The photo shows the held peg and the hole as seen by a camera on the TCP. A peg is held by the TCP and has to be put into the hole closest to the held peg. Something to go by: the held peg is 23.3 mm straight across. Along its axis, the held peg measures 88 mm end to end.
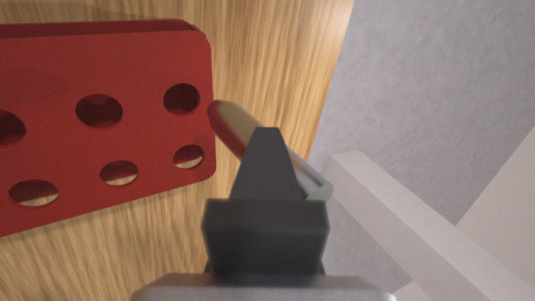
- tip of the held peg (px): [216, 108]
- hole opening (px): [182, 100]
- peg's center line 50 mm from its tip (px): [264, 154]
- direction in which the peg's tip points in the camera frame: [-0.60, -0.57, 0.56]
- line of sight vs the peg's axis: 42.3 degrees
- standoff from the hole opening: 4.35 cm
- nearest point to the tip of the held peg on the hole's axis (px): [200, 130]
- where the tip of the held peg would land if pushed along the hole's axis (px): [196, 82]
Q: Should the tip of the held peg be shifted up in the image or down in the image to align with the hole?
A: down
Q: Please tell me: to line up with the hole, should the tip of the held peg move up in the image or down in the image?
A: down
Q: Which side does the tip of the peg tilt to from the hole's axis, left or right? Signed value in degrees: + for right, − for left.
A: -9.0
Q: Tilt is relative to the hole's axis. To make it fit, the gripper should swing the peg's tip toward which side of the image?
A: Right
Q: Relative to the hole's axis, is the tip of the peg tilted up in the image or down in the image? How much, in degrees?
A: up, 5.1 degrees
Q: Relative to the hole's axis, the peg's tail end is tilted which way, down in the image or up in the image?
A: down
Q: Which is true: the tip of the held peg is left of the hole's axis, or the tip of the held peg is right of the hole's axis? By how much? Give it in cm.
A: right, 1.24 cm
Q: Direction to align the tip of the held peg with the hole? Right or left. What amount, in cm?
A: left, 1.24 cm
